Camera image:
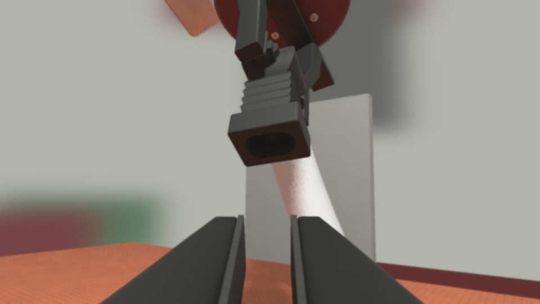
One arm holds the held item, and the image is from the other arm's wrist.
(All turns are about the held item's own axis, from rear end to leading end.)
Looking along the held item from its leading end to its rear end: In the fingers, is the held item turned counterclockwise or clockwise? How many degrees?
11° clockwise

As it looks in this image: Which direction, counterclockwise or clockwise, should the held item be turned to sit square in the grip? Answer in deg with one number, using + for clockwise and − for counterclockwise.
-11
